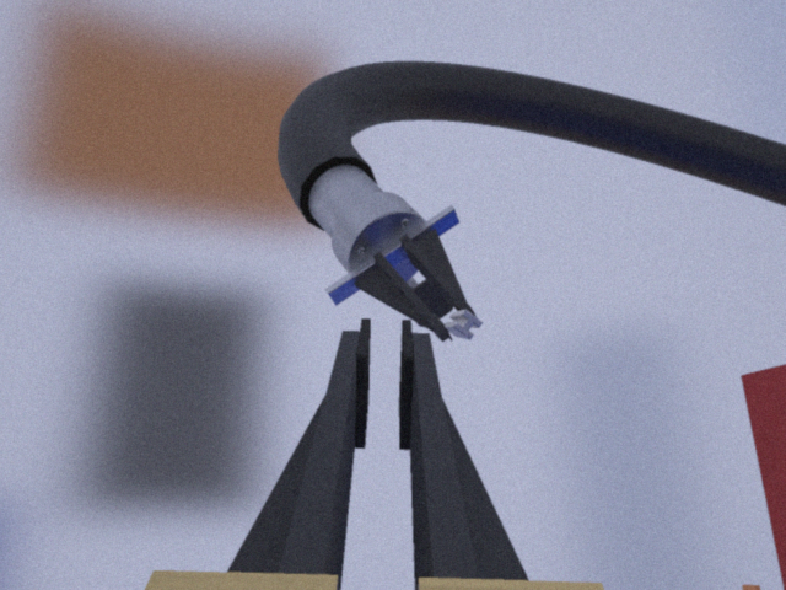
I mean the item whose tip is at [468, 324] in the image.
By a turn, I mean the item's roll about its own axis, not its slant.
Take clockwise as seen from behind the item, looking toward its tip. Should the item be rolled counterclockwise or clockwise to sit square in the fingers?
counterclockwise
